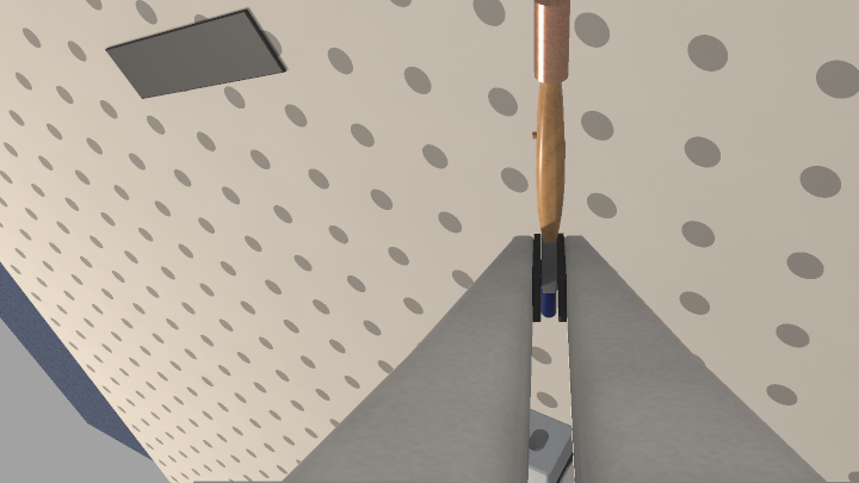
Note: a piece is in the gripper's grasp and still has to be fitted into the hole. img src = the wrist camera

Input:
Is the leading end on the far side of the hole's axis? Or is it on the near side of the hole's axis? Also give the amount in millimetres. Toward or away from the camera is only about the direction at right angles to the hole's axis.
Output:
10.0 mm to the far side
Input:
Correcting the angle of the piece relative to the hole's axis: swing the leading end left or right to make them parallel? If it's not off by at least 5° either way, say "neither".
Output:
neither
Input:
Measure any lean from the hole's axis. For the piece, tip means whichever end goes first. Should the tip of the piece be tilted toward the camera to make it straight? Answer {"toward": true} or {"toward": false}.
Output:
{"toward": false}
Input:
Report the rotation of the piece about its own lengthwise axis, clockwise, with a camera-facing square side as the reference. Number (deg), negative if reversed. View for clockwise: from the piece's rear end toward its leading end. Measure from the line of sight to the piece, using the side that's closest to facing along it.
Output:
-1
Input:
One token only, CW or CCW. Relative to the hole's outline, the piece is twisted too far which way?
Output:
CCW
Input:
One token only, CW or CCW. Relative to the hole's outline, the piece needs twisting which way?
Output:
CW
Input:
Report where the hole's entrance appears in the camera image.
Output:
(538, 440)
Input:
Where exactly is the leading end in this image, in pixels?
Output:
(548, 309)
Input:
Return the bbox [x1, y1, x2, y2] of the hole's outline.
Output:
[527, 429, 548, 451]
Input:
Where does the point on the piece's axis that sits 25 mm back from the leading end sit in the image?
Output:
(549, 200)
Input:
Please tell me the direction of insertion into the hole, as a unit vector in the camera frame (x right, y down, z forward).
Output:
[0.03, 0.73, 0.68]
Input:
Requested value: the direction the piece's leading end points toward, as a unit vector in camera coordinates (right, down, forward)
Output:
[0.02, 0.75, 0.66]
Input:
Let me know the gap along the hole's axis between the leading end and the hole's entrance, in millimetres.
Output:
25.9
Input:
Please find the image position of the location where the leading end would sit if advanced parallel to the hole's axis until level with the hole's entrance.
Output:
(549, 395)
